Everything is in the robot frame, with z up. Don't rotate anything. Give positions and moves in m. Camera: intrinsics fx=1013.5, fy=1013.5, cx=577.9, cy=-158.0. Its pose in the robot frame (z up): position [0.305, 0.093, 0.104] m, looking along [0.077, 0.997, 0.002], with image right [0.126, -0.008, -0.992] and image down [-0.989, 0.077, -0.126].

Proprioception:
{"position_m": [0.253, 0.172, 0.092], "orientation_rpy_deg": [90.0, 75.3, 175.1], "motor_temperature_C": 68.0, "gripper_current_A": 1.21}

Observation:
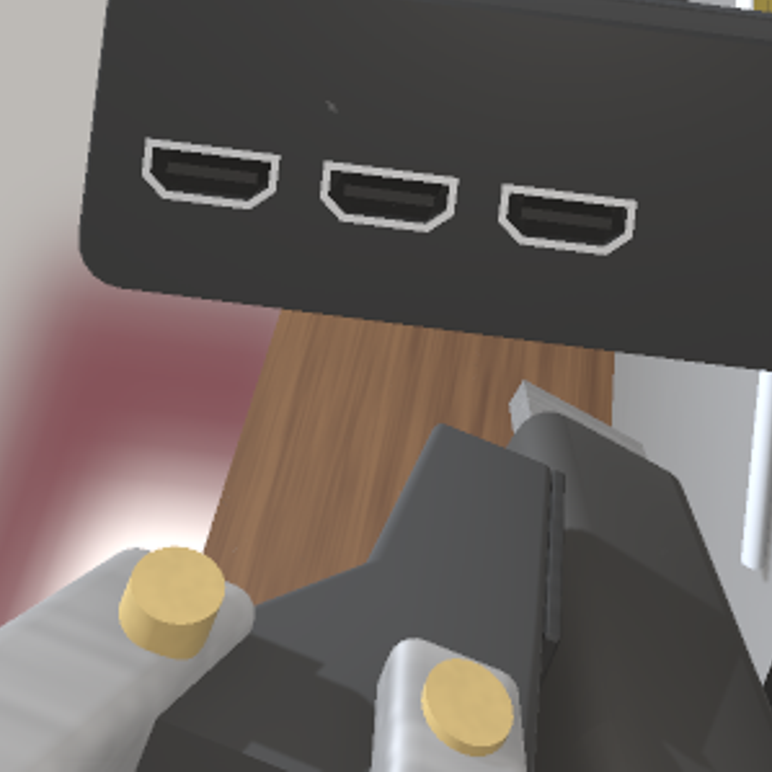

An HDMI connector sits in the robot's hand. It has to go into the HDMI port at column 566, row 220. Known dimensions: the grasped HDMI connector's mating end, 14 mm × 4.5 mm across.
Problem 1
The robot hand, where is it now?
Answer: [0.253, 0.172, 0.092]

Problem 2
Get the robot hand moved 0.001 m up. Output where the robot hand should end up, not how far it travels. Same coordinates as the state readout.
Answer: [0.253, 0.172, 0.093]

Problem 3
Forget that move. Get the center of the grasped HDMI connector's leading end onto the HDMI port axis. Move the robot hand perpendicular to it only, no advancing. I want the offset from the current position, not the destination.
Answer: [0.011, -0.001, 0.002]
